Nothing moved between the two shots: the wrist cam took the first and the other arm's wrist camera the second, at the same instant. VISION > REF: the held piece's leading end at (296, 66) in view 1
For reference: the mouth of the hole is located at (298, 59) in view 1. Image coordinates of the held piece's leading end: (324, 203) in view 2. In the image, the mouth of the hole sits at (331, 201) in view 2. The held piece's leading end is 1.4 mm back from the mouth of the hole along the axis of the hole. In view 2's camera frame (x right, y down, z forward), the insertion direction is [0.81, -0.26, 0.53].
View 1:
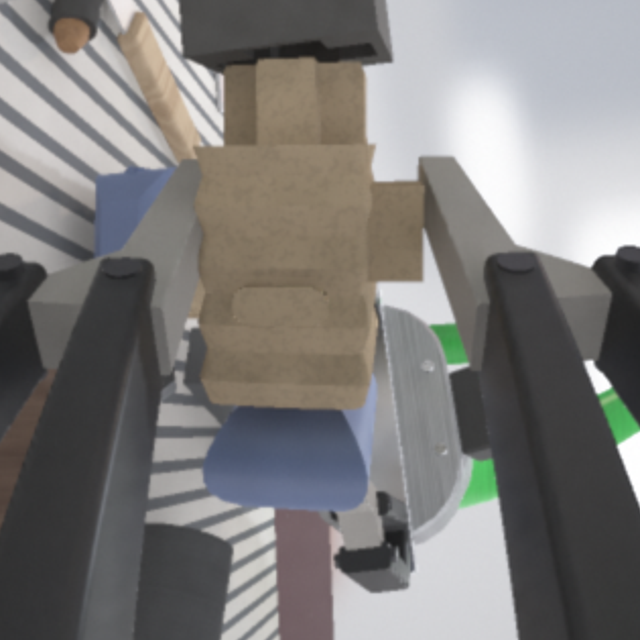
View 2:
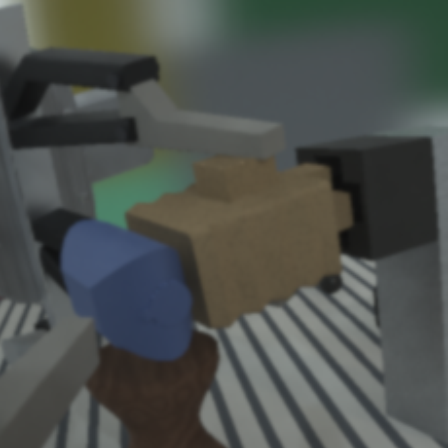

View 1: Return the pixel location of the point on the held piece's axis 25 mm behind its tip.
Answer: (298, 216)
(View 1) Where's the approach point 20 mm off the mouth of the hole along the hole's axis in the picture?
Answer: (310, 177)
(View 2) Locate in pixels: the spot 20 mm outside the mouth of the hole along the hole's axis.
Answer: (272, 216)
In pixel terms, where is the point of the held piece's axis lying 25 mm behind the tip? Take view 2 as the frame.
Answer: (253, 231)
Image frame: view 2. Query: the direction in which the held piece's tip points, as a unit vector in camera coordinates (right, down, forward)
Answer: [0.76, -0.36, 0.54]
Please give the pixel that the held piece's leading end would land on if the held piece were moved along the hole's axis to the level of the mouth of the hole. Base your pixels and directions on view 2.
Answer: (328, 202)
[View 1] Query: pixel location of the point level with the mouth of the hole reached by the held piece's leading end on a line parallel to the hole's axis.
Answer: (295, 58)
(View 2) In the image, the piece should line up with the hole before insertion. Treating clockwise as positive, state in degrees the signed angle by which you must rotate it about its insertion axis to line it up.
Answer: -4°
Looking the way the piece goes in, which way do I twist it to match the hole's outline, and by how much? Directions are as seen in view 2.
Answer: Counterclockwise, 4°
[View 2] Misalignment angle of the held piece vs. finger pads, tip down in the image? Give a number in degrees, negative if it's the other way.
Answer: 0
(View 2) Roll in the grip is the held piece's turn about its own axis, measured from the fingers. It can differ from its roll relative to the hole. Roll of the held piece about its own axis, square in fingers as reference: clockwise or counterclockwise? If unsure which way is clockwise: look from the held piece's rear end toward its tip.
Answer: counterclockwise
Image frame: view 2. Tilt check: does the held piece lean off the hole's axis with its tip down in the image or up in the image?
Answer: up
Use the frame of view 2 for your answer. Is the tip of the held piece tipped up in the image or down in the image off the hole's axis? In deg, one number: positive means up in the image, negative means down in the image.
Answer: 6
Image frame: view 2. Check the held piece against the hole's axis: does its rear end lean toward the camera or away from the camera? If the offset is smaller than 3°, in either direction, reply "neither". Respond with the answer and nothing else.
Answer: neither
